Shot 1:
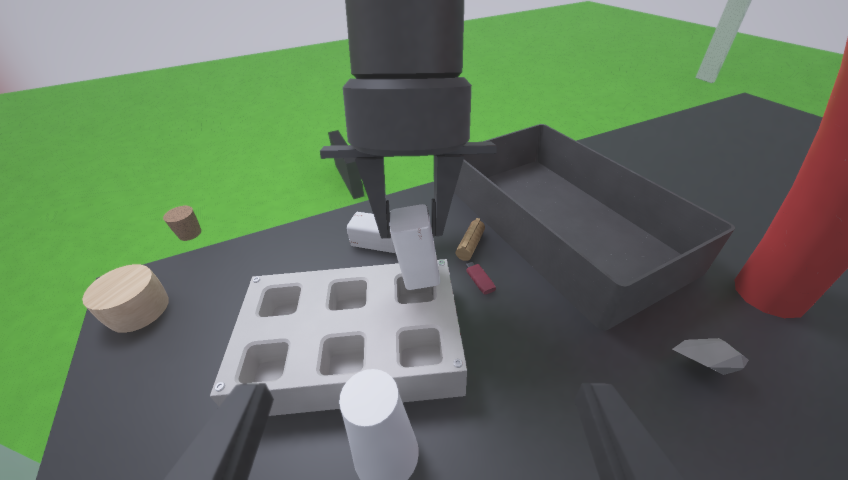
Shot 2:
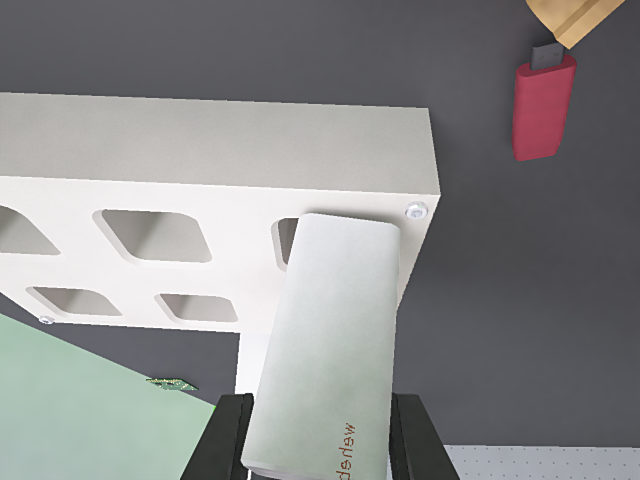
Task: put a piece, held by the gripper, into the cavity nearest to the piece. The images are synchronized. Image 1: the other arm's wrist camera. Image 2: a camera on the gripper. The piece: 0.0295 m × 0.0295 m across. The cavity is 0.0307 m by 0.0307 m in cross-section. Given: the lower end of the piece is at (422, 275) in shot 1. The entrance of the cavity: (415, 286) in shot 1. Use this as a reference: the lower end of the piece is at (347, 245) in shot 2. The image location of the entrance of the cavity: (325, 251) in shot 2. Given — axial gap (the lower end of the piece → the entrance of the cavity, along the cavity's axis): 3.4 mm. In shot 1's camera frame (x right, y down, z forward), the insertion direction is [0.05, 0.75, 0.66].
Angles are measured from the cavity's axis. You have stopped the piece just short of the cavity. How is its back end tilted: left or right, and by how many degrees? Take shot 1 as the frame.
Left, 5.9°

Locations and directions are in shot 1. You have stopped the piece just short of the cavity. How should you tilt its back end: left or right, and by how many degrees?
Right, 5.9°

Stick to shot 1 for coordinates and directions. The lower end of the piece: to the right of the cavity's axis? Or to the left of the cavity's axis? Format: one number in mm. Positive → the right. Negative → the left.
6.7

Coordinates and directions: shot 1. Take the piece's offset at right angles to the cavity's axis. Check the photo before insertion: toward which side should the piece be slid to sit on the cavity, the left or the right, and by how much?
The left, 6.7 mm

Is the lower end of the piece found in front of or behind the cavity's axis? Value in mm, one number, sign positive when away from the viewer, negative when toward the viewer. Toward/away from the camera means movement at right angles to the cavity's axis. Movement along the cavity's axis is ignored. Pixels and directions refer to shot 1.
9.3
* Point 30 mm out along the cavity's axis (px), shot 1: (412, 261)
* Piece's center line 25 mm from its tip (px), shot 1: (417, 254)
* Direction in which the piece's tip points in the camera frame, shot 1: [0.15, 0.73, 0.66]
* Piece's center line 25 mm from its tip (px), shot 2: (336, 320)
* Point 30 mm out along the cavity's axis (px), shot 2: (320, 337)
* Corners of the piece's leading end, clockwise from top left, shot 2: (301, 211), (400, 224), (386, 274), (304, 262)
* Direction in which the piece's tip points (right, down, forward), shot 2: [0.16, -0.82, 0.56]
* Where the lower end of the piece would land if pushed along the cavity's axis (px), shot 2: (347, 236)
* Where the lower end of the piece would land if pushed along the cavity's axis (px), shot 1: (422, 278)
